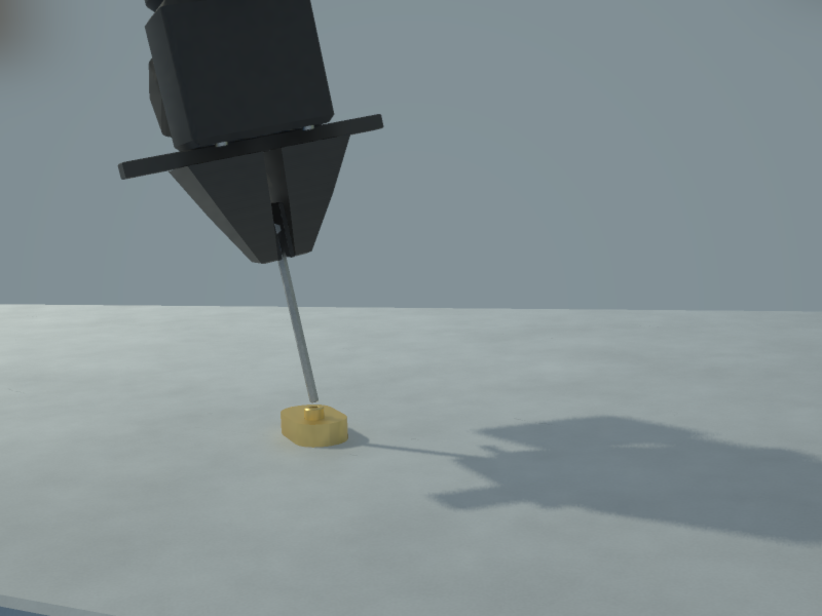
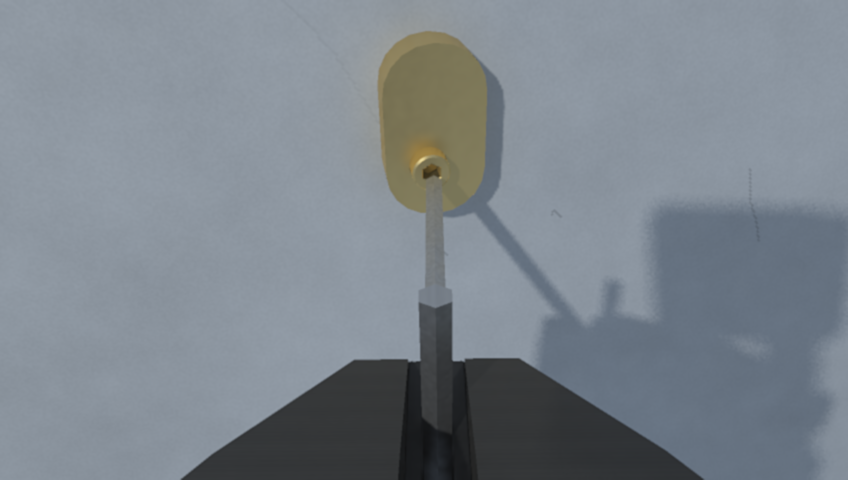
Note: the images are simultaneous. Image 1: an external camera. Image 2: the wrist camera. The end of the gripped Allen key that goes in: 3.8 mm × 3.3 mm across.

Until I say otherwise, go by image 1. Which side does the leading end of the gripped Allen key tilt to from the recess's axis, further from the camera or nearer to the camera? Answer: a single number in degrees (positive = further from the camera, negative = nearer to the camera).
3
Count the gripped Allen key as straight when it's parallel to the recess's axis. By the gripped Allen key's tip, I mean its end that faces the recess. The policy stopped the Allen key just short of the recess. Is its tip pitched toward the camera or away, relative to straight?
Its tip is pitched away from the camera.
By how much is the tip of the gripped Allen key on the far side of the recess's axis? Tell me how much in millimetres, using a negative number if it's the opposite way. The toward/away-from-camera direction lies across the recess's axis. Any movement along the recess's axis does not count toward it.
-1
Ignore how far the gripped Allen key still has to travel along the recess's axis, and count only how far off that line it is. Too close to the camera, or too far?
Too close.
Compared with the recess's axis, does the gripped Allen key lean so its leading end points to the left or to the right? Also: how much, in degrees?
9° right
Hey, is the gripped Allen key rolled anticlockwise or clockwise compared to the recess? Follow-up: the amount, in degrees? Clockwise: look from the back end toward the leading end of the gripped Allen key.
0°
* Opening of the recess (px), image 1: (314, 407)
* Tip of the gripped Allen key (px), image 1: (314, 401)
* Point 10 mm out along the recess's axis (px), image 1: (312, 383)
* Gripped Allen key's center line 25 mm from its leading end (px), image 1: (301, 343)
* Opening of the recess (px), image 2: (431, 173)
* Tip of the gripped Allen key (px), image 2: (433, 183)
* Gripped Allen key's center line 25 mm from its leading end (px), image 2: (434, 246)
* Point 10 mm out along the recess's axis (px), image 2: (440, 195)
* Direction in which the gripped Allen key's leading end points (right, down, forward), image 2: [0.01, -0.54, 0.84]
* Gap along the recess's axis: 3 mm
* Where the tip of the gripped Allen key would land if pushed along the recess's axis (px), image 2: (431, 177)
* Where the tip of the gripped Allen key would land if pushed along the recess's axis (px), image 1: (314, 407)
